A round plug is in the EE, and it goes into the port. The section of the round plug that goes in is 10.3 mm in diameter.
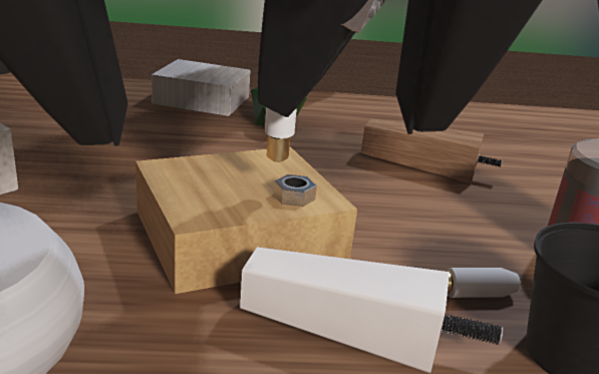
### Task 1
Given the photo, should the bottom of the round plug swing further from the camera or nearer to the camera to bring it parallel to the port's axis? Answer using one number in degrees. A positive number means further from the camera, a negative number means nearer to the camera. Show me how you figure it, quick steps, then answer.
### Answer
If it were straight, the round plug would be seen about 67° from end-on
It's seen about 61° from end-on
Its top leans 67 - 61 = 6° nearer to the camera, so its bottom points further from the camera
Answer: -6
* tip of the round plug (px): [277, 158]
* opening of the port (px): [295, 182]
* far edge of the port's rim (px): [295, 177]
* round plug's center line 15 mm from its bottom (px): [279, 129]
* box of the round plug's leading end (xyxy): [269, 154, 285, 162]
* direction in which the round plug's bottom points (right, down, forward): [-0.08, 0.84, 0.54]
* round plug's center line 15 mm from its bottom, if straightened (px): [279, 128]
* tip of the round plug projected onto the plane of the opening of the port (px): [275, 178]
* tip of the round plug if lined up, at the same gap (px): [297, 162]
